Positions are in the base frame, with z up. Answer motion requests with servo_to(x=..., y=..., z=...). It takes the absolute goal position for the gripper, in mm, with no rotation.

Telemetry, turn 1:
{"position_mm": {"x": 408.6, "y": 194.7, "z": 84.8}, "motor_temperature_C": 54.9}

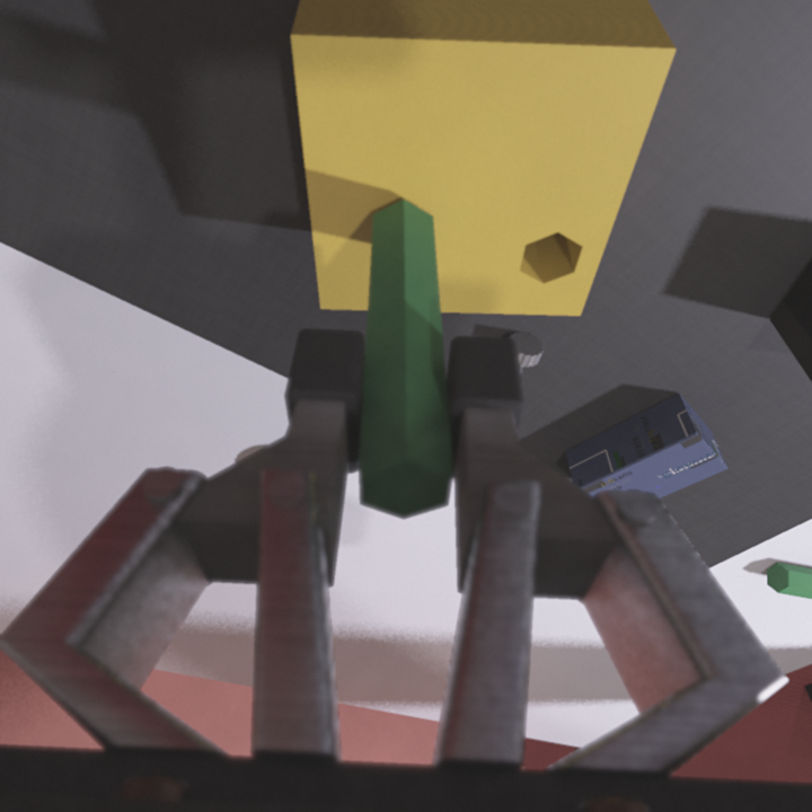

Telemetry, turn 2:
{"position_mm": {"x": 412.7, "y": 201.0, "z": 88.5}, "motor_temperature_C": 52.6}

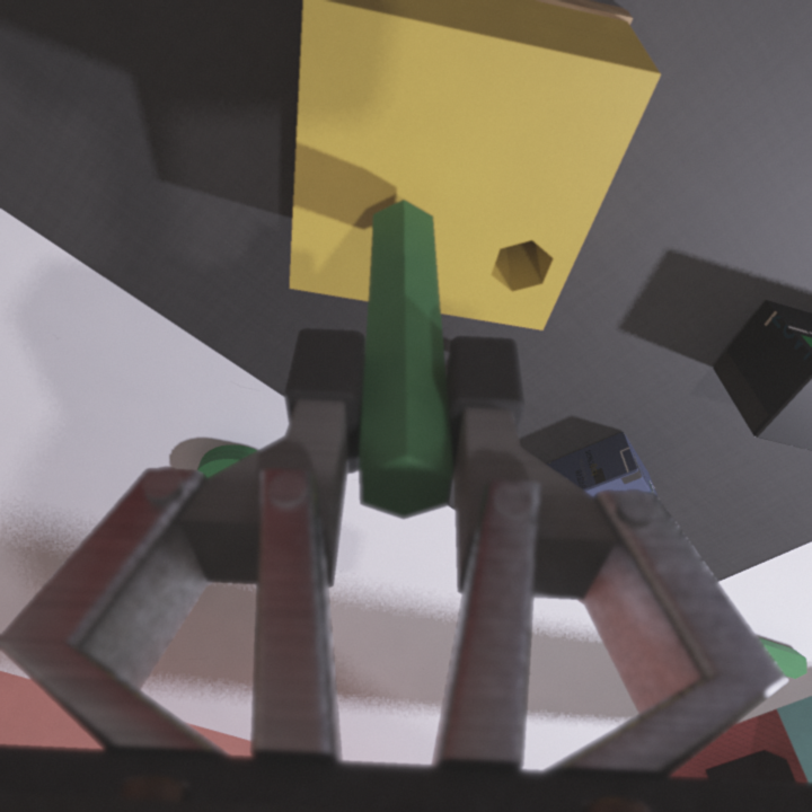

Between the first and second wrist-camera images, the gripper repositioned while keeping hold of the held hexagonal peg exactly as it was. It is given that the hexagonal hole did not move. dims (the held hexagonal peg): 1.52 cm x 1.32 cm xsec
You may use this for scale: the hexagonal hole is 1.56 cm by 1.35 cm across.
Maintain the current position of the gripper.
servo_to(x=412.7, y=201.0, z=88.5)
